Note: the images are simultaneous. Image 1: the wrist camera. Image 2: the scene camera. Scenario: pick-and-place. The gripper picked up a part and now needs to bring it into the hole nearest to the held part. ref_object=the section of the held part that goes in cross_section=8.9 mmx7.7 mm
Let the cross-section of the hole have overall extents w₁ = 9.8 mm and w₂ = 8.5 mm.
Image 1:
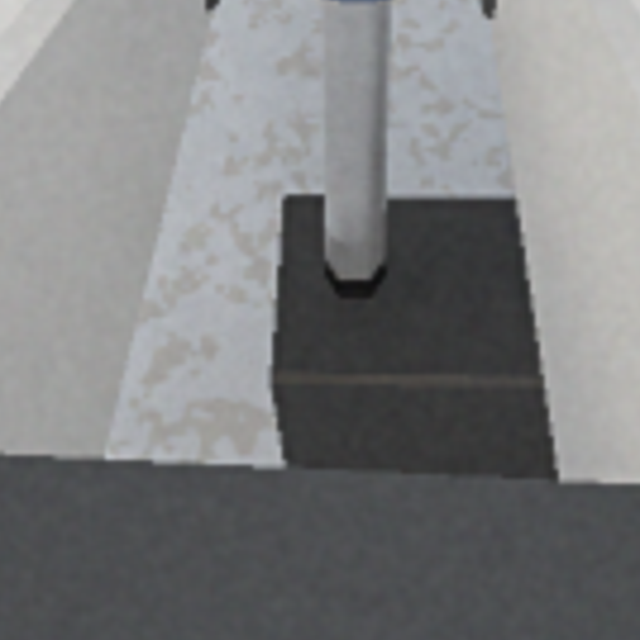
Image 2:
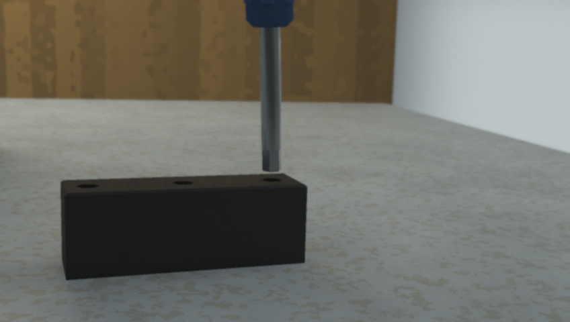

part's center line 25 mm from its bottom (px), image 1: [355, 152]
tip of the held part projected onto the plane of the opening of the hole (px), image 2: [271, 179]
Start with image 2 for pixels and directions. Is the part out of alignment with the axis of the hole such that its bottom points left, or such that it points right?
right
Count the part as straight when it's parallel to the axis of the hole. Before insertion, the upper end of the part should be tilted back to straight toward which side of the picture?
Right
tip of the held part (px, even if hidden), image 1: [354, 257]
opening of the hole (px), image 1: [355, 272]
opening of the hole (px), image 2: [271, 179]
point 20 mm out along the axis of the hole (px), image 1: [348, 195]
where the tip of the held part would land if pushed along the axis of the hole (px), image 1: [355, 273]
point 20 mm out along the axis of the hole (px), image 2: [272, 135]
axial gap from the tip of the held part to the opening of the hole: 4 mm
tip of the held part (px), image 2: [271, 170]
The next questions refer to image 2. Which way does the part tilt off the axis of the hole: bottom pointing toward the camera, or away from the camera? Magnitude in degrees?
3.0° away
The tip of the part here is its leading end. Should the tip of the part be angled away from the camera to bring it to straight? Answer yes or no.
no
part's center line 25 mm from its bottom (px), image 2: [270, 115]
